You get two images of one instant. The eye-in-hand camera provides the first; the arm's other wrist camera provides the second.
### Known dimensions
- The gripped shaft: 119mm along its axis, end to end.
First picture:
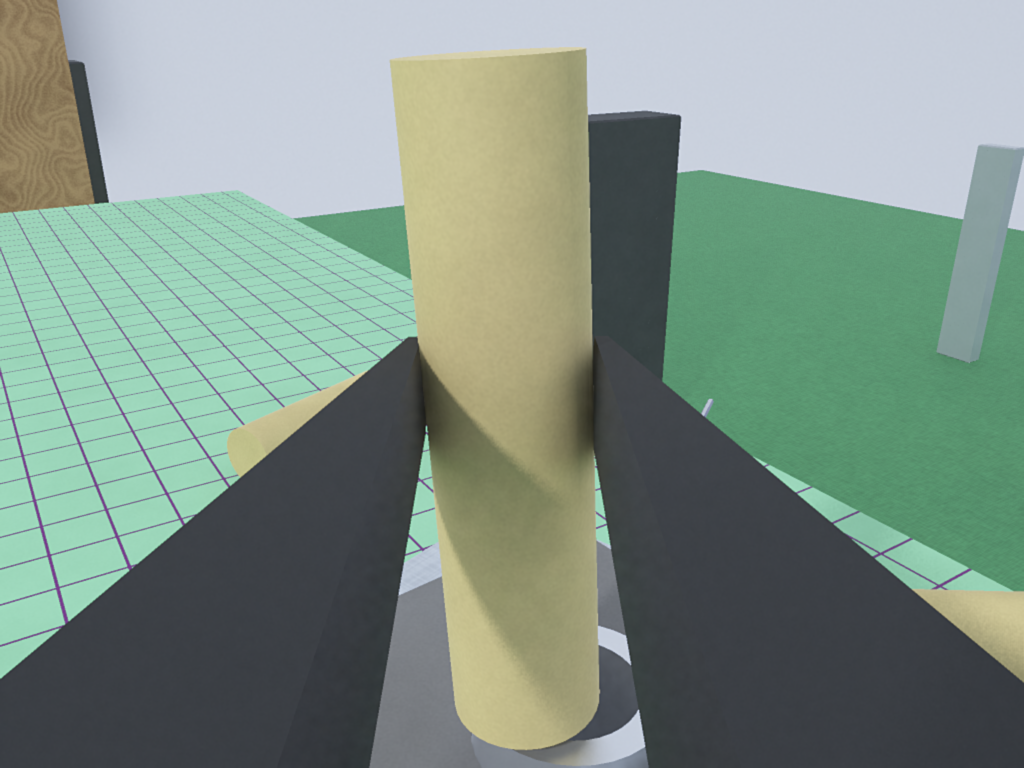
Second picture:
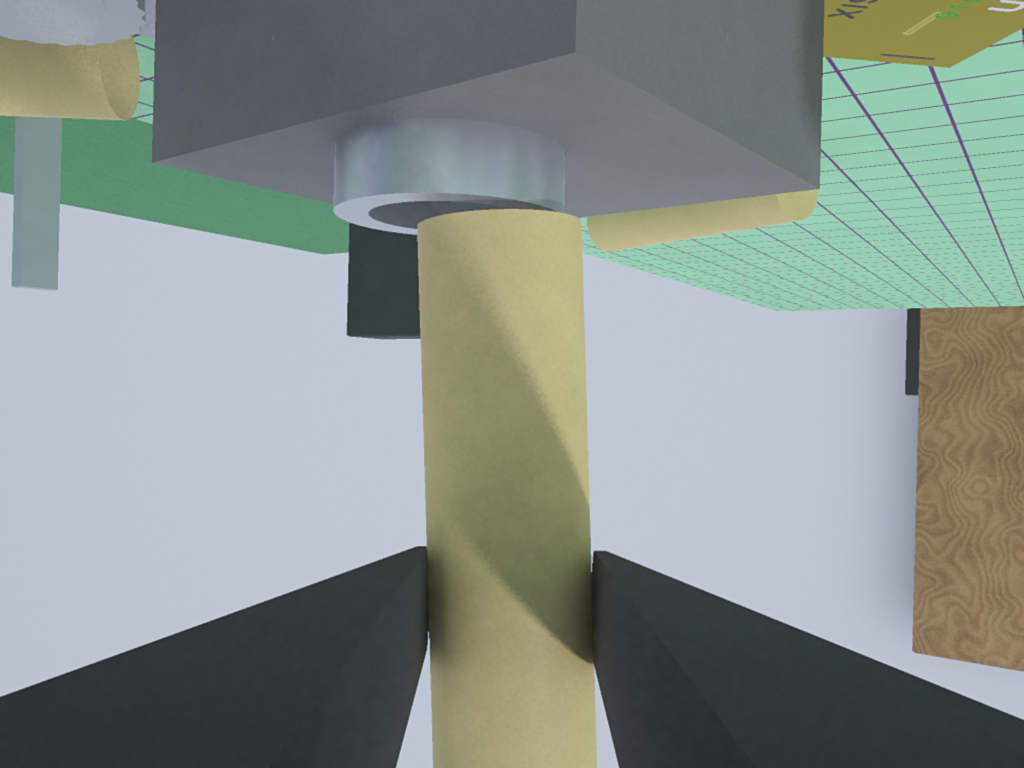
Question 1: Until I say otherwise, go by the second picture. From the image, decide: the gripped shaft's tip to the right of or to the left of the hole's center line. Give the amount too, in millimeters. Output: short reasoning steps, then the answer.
Tip at x=499, y=225, hole at x=449, y=217
Gap along the axis ≈ 1.9 mm
Pushed straight in, it lands at x=499, y=214
Its miss has a component of 49.8 px to the right
Scale that way ≈ 5.64 px/mm
Offset = 49.8 / 5.64 = 8.8 mm
Final answer: Right, 8.8 mm
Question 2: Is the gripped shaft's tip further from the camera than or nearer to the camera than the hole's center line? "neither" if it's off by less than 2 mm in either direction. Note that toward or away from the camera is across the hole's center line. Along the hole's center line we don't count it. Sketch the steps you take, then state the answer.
The second picture: tip at x=499, y=225, hole at x=449, y=217
The first picture: tip at x=526, y=693, hole at x=570, y=686
Let g be the gap along the axis, d the offset away from the second picture's camera, and s the offset to the right in the second picture
s ≈ 8.8 mm
In the second picture it looks 1.0 mm out along the axis: 0.98 g + 0.18 d - 0.01 s = 1.0
In the first picture it looks -1.9 mm out along the axis: 0.74 g + 0.67 d - 0.03 s = -1.9
Solving: g = 2.0 mm, d = -4.6 mm
Final answer: Nearer
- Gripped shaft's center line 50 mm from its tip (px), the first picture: x=513, y=472
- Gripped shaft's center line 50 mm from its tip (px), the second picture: x=507, y=510
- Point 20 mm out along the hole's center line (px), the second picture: x=447, y=328
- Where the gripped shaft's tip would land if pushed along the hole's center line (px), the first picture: x=526, y=701
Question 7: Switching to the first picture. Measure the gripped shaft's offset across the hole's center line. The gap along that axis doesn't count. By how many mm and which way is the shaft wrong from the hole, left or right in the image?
8.8 mm left
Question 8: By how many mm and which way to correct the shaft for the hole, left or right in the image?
8.8 mm right
